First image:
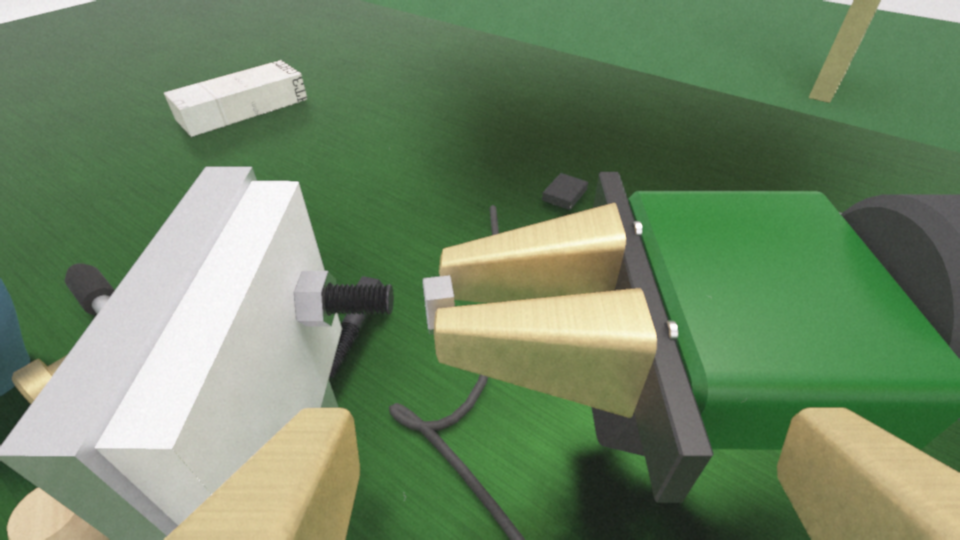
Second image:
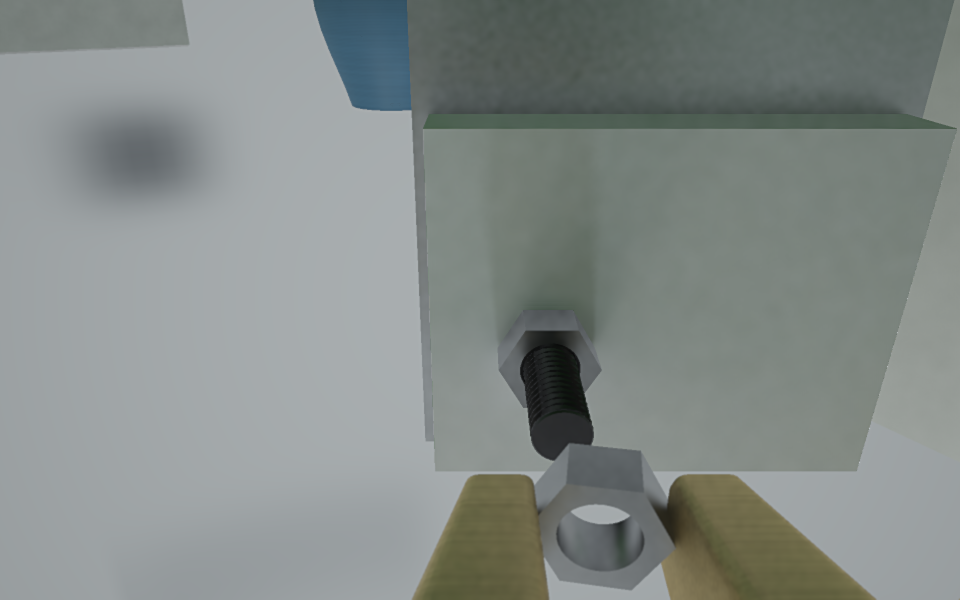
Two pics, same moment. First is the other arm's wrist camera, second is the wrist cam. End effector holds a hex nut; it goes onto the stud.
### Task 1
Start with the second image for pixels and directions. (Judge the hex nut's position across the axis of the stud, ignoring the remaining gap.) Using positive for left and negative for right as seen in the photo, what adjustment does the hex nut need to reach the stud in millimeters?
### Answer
+3 mm
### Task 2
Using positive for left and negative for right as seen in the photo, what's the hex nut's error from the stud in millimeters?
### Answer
-3 mm
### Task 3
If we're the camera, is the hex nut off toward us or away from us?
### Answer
away from us
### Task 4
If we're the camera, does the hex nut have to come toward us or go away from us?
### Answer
toward us
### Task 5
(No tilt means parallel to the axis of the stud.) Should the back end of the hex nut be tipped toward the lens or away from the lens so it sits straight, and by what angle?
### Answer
Away from the lens, 2°
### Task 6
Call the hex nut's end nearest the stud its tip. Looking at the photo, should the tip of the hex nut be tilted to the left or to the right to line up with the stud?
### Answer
To the left.
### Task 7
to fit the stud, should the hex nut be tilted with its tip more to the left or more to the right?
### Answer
left
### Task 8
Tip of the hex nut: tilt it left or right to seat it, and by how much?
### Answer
Left by 10°
